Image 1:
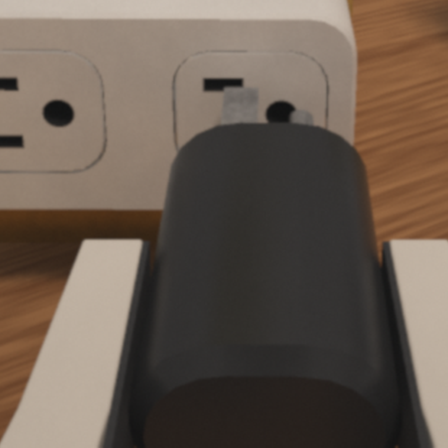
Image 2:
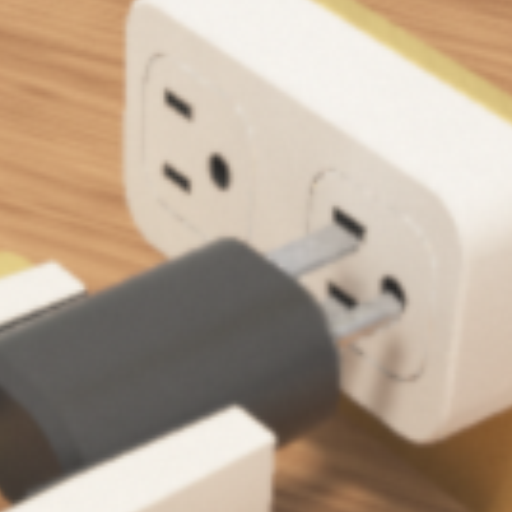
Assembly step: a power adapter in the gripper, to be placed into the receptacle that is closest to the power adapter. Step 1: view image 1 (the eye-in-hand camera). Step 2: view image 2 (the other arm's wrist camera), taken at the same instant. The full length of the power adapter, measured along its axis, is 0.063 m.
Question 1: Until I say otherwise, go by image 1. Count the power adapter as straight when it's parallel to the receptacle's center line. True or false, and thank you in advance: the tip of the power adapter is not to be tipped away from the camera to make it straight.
False

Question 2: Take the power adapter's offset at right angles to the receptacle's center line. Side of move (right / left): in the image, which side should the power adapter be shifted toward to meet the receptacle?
Left

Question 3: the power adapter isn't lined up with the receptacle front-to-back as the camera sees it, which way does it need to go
back, away from the camera

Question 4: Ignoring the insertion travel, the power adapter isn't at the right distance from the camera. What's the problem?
It's too close to the camera.
